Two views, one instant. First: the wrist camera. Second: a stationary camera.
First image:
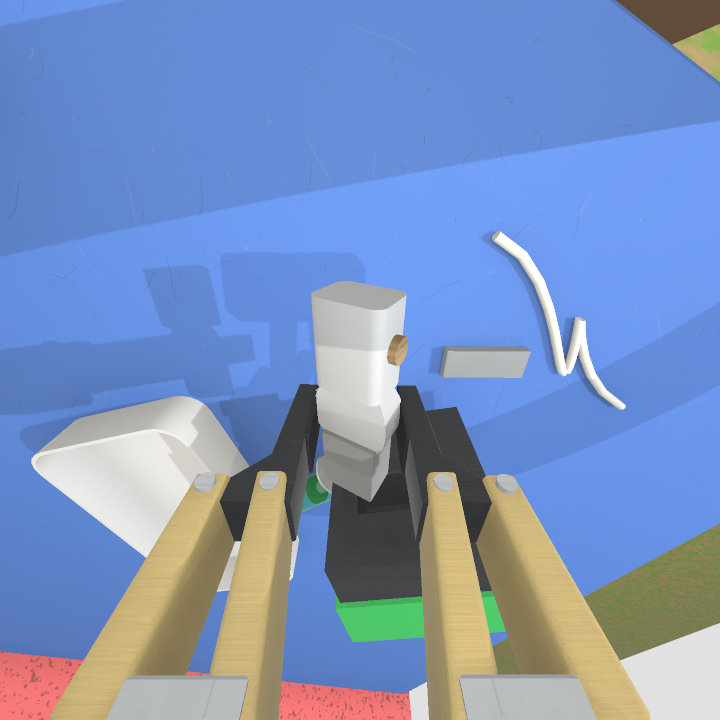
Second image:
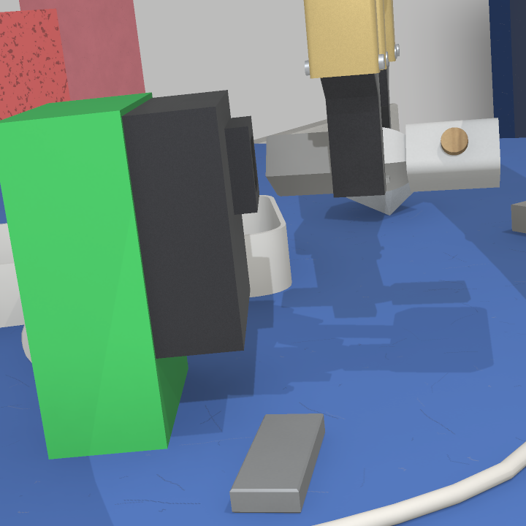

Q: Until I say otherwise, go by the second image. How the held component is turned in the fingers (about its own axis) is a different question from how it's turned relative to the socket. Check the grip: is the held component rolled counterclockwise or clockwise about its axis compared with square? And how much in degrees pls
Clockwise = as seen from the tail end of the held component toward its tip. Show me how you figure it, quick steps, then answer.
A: Across its tip, its midline runs from [271, 185] to [272, 148]
Square in the fingers, that would run from [273, 186] to [270, 146]
So it's rolled about 30° clockwise
=> clockwise, 30°
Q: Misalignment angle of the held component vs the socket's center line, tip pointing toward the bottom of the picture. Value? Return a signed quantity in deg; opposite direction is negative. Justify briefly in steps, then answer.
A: Tip at [272, 166]
50 mm back along its center line: [414, 158]
If it were straight, that would be at [413, 152]
The difference has a component of 5.7 px toward the bottom of the picture
At about 2.89 px/mm, that's 5.7 / 2.89 = 2.0 mm
Its tail end leans asin(2.0 / 50) = 2° that way, so its tip points toward the top of the picture
=> -2
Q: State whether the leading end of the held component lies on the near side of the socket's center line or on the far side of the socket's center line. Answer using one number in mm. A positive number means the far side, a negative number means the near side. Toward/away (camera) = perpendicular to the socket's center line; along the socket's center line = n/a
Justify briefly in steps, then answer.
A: The second image: tip at [272, 166], socket at [254, 162]
The first image: tip at [357, 476], socket at [383, 490]
Let g be the gap along the axis, d the offset away from the second image's camera, and s the offset downward in the second image
s ≈ 2.2 mm
In the second image it looks 6.2 mm out along the axis: 1.0 g + 0.04 d = 6.2
In the first image it looks -9.7 mm across the axis (right is positive): -0.96 d + 0.26 s = -9.7
Solving: g = 5.8 mm, d = 10.7 mm
=> 10.7
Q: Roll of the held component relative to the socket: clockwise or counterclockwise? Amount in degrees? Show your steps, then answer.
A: Across its tip, its midline runs from [271, 185] to [272, 148]
Matched to the socket, that would run from [273, 186] to [270, 146]
So it's rolled about 30° clockwise
=> clockwise, 30°
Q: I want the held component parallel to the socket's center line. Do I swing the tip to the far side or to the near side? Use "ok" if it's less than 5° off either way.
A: near side
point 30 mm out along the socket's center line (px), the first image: [373, 439]
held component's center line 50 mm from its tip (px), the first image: [358, 376]
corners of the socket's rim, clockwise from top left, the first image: [357, 476], [408, 471], [414, 506], [357, 512]
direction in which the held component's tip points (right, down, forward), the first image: [-0.02, 0.86, 0.51]
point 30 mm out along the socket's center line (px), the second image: [341, 153]
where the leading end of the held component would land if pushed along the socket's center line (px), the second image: [256, 168]
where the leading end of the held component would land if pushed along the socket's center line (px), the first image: [359, 485]
